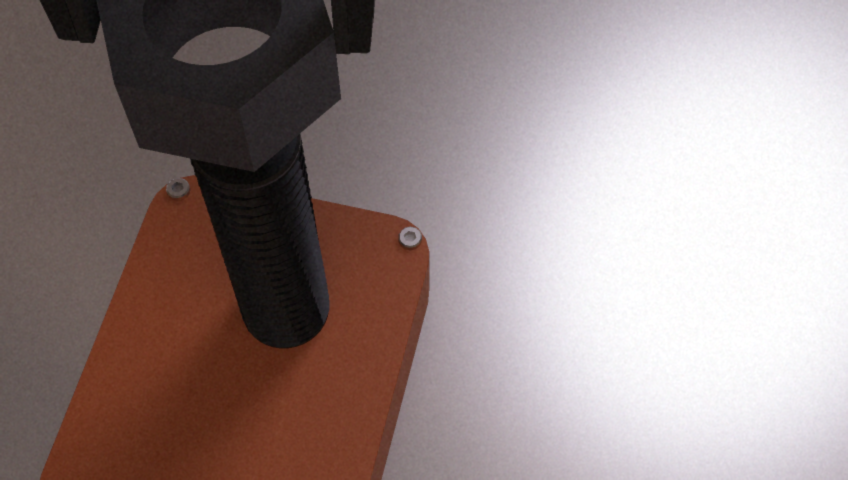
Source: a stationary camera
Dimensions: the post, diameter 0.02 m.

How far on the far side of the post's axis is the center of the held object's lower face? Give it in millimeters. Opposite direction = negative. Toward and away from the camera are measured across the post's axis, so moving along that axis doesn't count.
0

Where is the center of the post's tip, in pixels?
(244, 139)

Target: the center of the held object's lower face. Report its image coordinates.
(229, 77)

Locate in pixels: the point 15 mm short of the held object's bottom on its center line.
(214, 17)

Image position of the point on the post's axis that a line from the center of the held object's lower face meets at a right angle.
(229, 78)

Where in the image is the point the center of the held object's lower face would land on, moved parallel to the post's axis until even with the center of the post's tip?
(244, 139)

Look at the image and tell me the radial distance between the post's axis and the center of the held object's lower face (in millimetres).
0 mm
